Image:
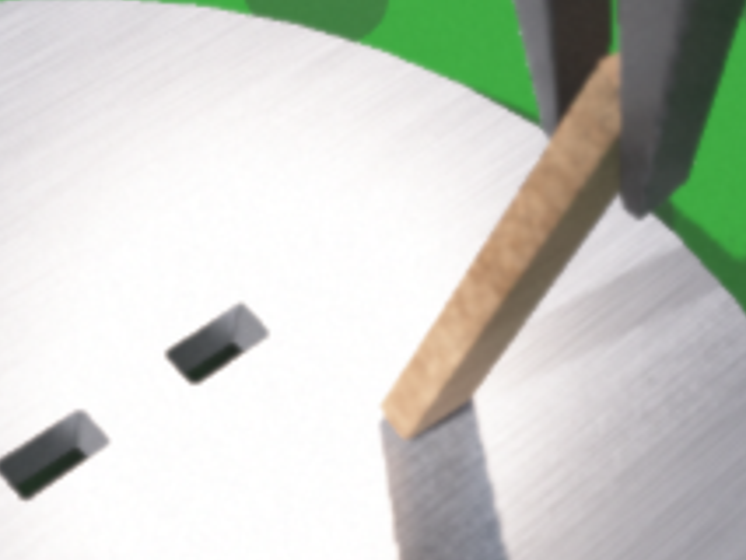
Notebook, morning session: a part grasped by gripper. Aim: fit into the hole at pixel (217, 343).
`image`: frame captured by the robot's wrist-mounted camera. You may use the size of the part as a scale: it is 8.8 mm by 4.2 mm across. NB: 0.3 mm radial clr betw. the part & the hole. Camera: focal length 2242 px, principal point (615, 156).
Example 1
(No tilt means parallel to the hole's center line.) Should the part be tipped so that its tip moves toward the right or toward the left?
Its tip should move toward the right.

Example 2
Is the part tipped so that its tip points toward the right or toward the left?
Its tip points toward the left.

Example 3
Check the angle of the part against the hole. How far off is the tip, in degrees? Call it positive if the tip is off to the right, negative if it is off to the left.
-9°

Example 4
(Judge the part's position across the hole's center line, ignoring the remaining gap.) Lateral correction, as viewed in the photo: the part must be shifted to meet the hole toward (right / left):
Left

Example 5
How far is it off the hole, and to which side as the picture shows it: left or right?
19.0 mm to the right

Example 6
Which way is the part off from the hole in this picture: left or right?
right

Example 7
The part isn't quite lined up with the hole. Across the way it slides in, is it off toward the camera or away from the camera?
toward

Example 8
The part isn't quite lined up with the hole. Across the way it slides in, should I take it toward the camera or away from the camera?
away
